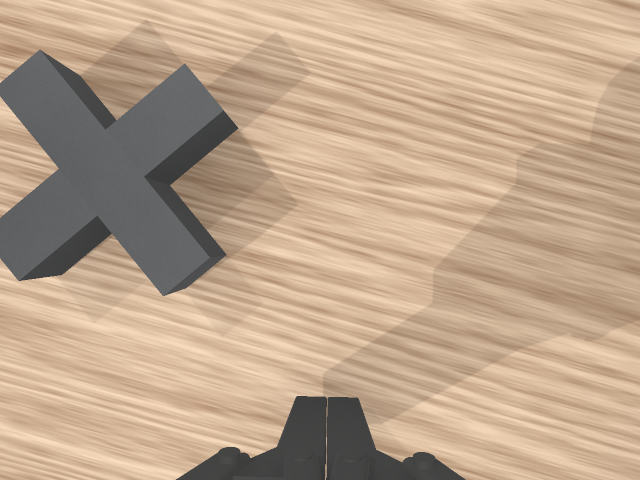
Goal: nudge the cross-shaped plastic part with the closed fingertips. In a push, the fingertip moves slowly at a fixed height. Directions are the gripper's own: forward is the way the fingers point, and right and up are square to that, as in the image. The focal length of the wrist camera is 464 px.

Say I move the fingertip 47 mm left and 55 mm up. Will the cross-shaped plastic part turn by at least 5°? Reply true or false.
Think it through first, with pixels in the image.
The push goes from [326, 423] to [174, 240].
In the image, it goes mostly up.
The center of mass is at [118, 177]. Projected to the push's height, it's at [123, 178].
The push's line passes through the center of mass.
Pushing up, through the center of mass, slides it with almost no turn.
Answer: false
